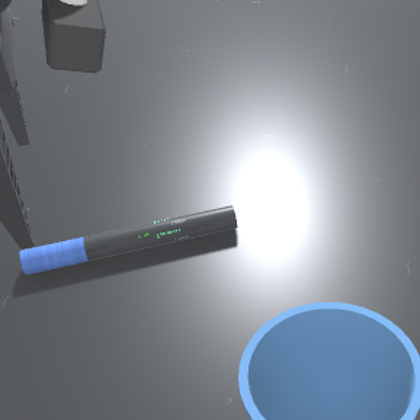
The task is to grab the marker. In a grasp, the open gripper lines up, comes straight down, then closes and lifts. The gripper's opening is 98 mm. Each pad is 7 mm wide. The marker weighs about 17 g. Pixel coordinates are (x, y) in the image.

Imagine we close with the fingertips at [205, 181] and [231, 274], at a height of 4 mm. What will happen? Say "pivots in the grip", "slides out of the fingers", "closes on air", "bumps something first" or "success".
success
